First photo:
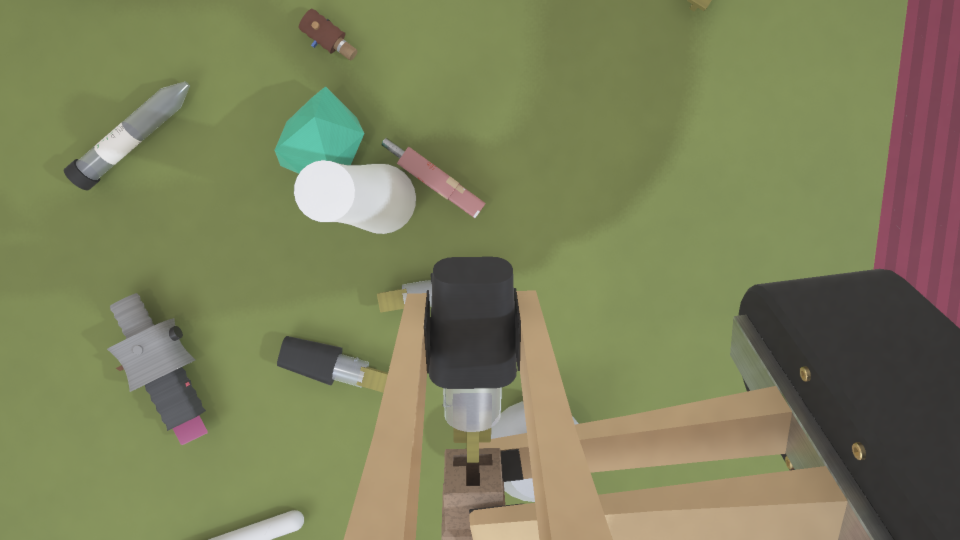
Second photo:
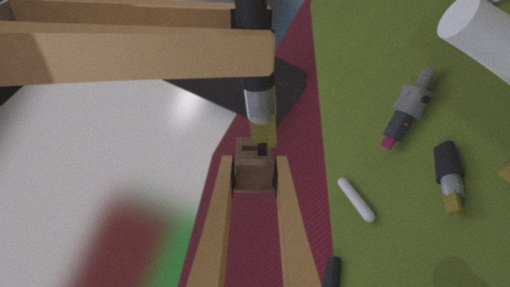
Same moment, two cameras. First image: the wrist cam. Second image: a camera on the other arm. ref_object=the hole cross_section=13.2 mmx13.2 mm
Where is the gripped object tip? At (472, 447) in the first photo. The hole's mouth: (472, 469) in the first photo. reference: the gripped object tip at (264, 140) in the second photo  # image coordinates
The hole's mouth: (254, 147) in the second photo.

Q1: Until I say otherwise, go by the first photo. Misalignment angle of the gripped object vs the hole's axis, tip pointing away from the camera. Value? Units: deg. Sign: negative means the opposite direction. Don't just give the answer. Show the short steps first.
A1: If it were straight, the gripped object would be seen about 43° from end-on
It's seen about 37° from end-on
Its rear end leans 43 - 37 = 6° closer to the camera, so its tip points farther from the camera
Answer: +6

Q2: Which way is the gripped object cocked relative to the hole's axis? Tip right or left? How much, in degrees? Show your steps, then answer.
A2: Tip at (472, 447)
50 mm back along its center line: (472, 338)
If it were straight, that would be at (469, 328)
The difference has a component of 3.1 px right
At about 3.43 px/mm, that's 3.1 / 3.43 = 0.9 mm
Its rear end leans asin(0.9 / 50) = 1° that way, so its tip points left
Answer: Left, 1°

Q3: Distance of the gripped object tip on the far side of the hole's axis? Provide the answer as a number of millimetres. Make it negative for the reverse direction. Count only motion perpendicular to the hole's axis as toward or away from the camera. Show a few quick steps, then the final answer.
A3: The first photo: tip at (472, 447), hole at (472, 469)
The second photo: tip at (264, 140), hole at (254, 147)
Let g be the gap along the axis, d the offset away from the first photo's camera, and s the offset to the right in the first photo
s ≈ 0.1 mm
In the first photo it looks 7.2 mm out along the axis: 0.65 g + 0.76 d = 7.2
In the second photo it looks 5.2 mm across the axis (right is positive): 1.0 d + 0.01 s = 5.2
Solving: g = 5.0 mm, d = 5.2 mm
Answer: +5.2

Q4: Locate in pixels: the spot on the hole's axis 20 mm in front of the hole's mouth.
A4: (471, 426)

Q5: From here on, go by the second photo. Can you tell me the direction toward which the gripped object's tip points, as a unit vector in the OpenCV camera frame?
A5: [0.09, 0.77, 0.63]

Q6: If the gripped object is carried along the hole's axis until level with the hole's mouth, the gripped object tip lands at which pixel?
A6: (264, 147)

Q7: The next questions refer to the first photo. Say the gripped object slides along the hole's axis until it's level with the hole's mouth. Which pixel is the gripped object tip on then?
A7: (472, 457)
